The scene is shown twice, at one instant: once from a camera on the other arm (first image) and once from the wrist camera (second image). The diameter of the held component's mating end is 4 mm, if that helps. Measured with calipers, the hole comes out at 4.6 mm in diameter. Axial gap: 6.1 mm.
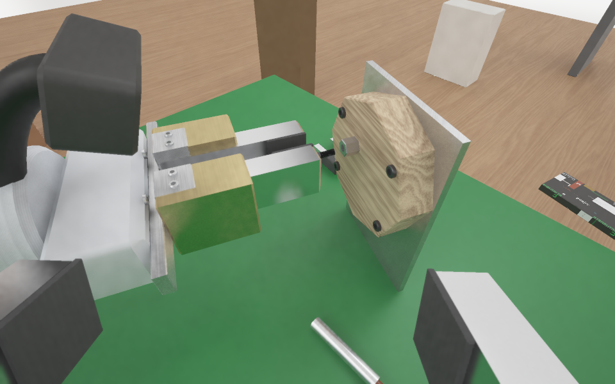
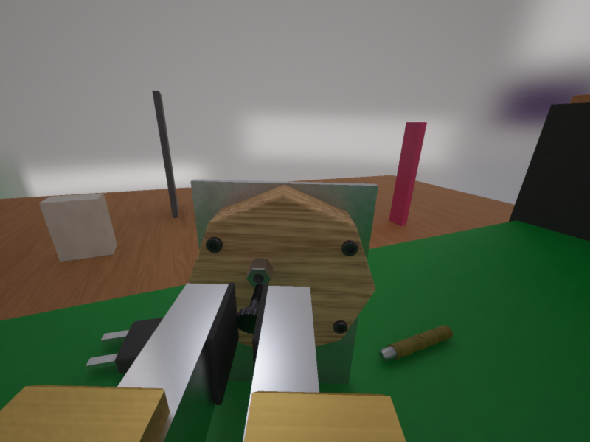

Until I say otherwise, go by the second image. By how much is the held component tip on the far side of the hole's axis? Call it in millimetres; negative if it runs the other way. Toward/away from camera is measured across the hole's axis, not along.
-0.6
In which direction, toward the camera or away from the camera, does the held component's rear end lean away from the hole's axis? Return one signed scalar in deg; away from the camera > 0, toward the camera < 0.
7.7
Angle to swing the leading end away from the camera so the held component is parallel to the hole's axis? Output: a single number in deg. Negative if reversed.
7.7
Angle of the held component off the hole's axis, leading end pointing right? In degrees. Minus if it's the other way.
3.2
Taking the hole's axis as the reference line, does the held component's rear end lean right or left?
left
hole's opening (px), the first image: [342, 148]
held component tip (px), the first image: [334, 151]
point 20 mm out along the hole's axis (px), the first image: [311, 155]
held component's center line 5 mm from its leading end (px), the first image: [326, 153]
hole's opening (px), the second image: [258, 278]
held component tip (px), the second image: [260, 286]
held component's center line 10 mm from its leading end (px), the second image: [254, 306]
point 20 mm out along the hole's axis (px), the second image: [250, 311]
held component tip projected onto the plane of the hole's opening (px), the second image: [262, 278]
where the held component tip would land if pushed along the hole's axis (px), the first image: [343, 149]
